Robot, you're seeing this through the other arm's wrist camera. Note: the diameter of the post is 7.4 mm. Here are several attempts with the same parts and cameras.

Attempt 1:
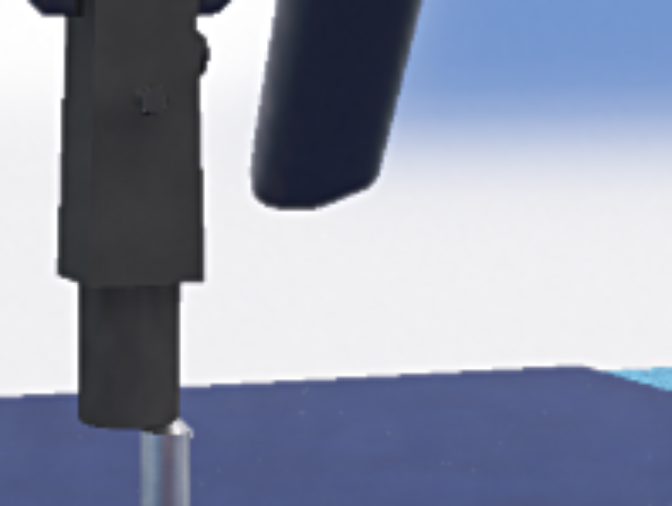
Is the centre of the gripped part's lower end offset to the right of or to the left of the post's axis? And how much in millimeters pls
5 mm left

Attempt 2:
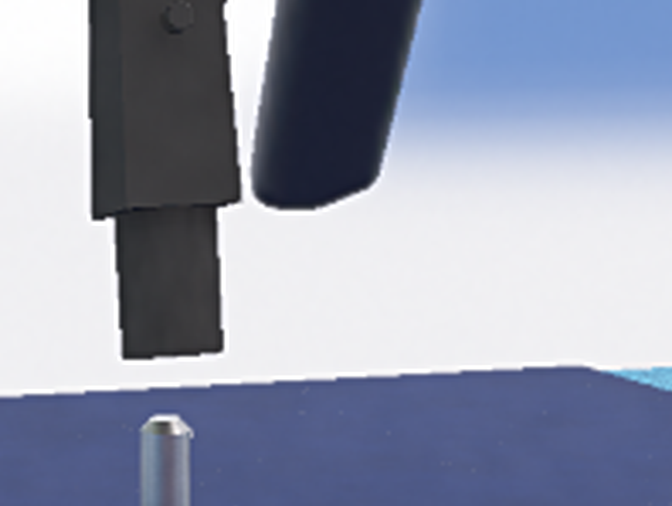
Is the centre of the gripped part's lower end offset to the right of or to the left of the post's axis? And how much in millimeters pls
1 mm right

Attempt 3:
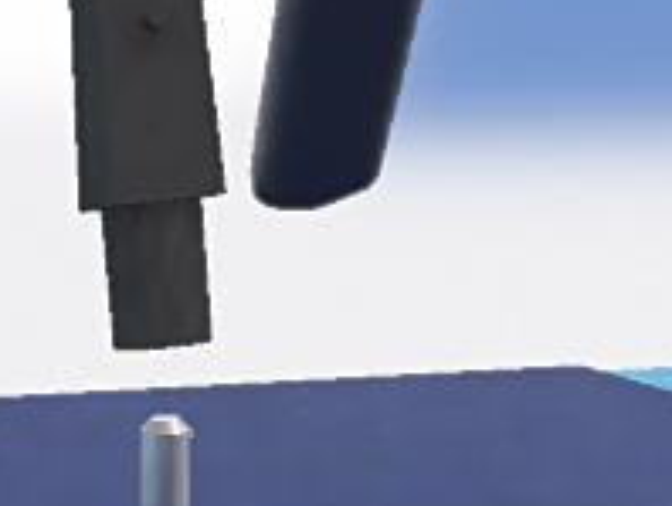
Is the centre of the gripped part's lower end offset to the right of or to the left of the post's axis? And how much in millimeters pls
1 mm left

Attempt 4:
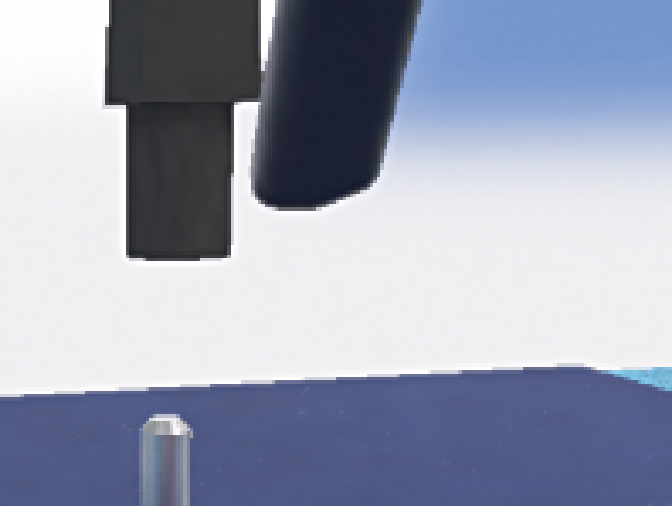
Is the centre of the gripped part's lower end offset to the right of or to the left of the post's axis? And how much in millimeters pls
1 mm right

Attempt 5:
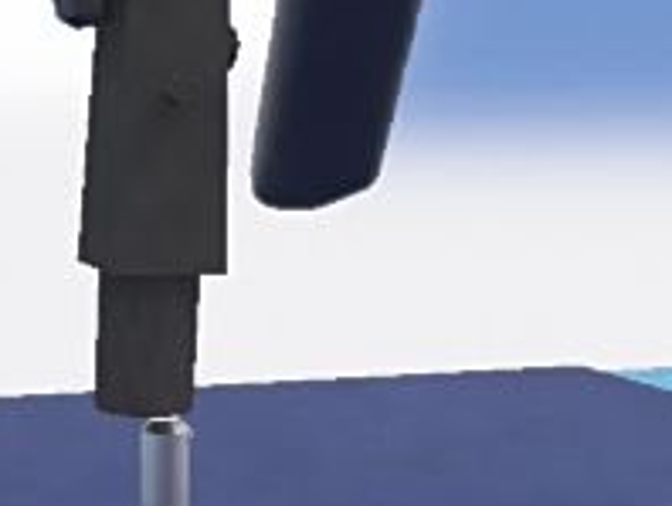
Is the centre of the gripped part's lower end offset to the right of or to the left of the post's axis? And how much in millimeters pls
3 mm left

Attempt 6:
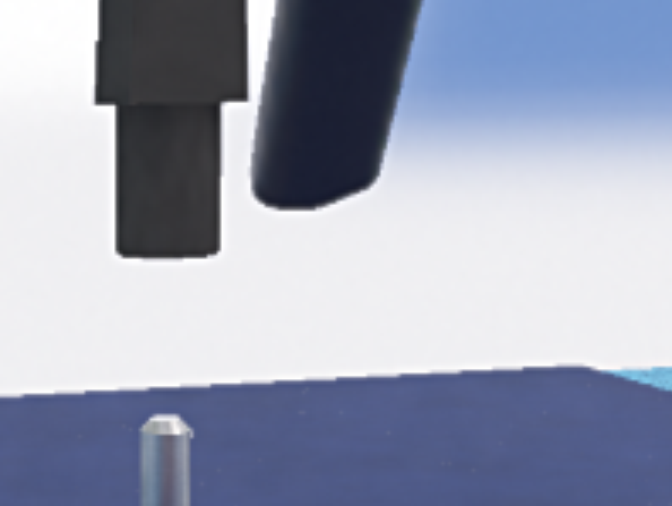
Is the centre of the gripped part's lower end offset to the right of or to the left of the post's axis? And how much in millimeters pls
0 mm
